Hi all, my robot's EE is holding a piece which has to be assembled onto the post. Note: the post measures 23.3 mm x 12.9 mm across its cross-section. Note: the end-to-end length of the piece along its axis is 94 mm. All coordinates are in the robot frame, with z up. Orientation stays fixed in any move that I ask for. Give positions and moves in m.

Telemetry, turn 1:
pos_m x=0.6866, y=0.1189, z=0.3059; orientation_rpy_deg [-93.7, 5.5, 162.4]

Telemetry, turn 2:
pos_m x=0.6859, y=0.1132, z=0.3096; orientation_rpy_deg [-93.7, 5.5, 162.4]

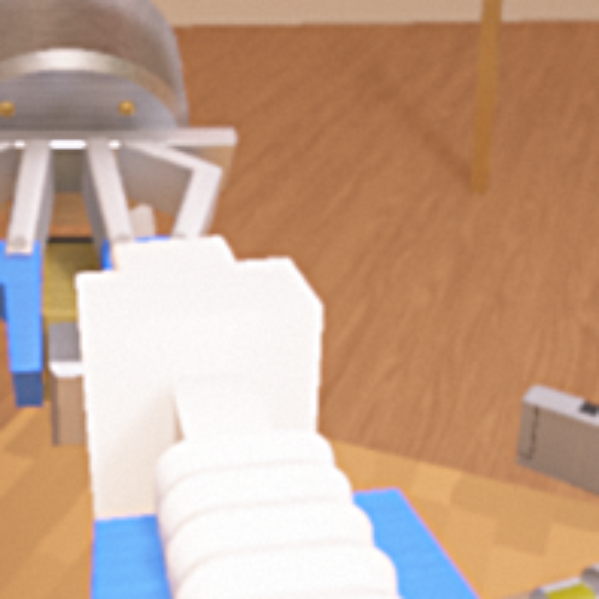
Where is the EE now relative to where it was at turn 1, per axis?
x=-0.0007, y=-0.0057, z=0.0037
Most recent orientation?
[-93.7, 5.5, 162.4]
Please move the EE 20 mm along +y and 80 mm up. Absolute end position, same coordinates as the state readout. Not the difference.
x=0.6859, y=0.1332, z=0.3896
